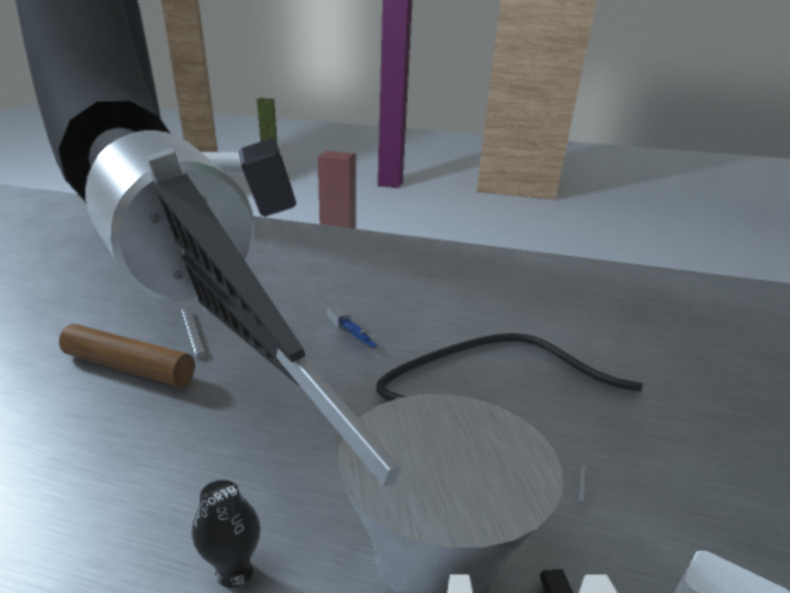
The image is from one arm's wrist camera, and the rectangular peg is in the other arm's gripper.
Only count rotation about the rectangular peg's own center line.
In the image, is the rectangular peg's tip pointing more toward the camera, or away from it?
Toward
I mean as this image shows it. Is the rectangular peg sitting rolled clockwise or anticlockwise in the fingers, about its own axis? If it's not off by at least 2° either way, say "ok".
Clockwise
